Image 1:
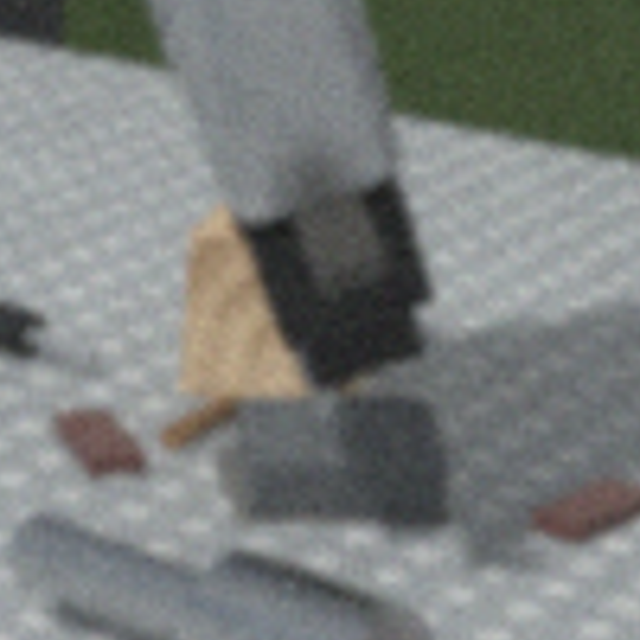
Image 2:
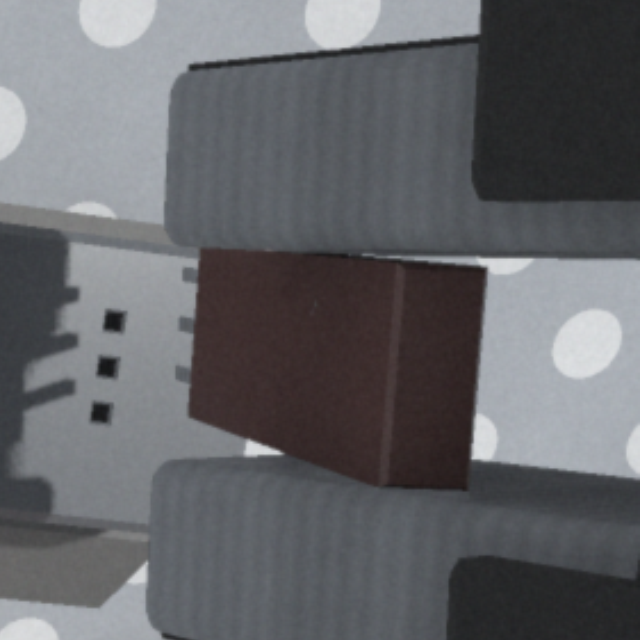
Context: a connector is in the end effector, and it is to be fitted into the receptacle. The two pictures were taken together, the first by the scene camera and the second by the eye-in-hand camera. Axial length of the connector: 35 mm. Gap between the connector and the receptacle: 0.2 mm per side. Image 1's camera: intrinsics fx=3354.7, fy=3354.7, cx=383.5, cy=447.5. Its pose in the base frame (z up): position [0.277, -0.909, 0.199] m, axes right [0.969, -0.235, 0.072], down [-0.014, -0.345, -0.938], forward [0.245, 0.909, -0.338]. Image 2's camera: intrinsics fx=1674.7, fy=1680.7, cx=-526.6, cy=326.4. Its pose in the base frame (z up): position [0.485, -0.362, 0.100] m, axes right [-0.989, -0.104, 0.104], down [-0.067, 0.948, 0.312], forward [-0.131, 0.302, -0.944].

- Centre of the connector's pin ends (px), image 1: (317, 407)
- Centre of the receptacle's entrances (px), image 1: (315, 431)
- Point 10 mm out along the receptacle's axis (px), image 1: (321, 387)
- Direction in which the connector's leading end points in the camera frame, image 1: [-0.30, 0.83, 0.48]
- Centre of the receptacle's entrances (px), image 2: (108, 367)
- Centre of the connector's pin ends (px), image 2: (186, 323)
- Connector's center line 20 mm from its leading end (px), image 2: (309, 350)
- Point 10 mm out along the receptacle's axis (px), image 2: (181, 380)
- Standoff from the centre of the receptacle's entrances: 8 mm
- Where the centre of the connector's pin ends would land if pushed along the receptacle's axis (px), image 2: (127, 316)
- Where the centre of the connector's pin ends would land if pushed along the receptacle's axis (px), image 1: (313, 442)
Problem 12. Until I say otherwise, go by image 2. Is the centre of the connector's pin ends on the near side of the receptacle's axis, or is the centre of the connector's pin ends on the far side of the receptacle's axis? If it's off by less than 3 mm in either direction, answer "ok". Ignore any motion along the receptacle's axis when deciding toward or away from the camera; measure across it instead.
ok
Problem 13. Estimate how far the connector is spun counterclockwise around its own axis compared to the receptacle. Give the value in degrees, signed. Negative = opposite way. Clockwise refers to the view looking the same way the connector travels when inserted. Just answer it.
5
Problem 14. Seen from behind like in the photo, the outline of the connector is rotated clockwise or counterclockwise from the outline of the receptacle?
counterclockwise
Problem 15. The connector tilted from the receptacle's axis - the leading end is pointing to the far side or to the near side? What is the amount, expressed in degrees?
11° to the far side
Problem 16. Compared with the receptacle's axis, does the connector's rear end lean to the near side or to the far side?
Near side
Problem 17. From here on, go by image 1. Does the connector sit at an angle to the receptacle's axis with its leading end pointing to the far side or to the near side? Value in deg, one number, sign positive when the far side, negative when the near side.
-5
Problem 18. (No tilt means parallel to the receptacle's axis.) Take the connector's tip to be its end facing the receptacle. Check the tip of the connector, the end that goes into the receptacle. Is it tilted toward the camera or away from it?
Toward the camera
